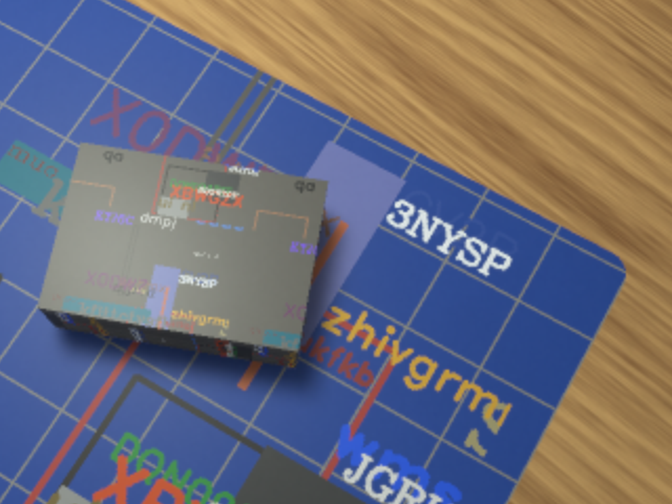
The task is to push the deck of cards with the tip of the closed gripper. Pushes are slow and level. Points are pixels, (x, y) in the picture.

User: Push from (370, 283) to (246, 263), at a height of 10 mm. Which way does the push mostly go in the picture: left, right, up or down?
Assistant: left

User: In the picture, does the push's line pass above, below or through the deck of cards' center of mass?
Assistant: Through it

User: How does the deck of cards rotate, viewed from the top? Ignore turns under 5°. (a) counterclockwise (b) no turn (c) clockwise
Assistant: b
